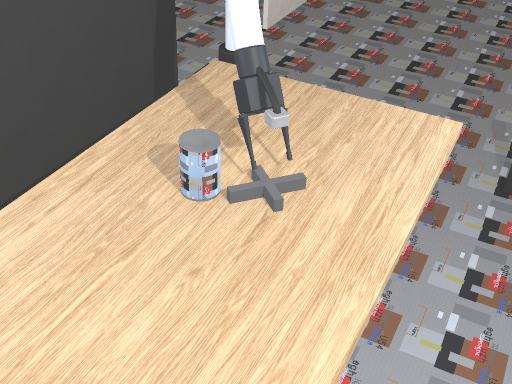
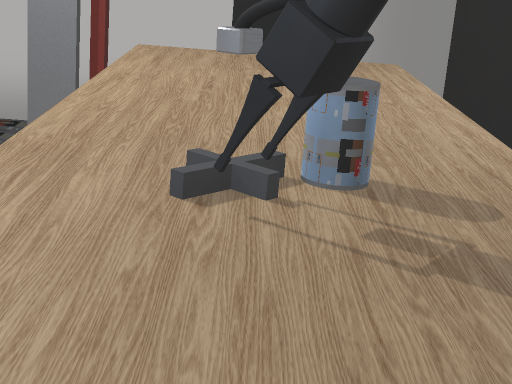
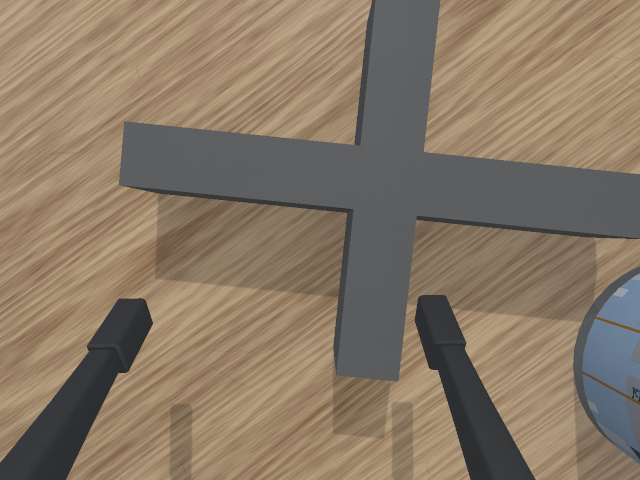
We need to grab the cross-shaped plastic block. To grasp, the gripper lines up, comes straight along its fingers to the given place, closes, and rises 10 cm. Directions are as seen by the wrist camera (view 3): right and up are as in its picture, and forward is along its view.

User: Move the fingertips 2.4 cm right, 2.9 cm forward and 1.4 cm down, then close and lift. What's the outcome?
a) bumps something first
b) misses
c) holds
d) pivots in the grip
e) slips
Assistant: c

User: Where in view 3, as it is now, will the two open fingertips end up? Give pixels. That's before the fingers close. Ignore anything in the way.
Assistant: [258, 337] and [464, 335]

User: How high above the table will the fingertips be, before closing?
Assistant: 0.7 cm
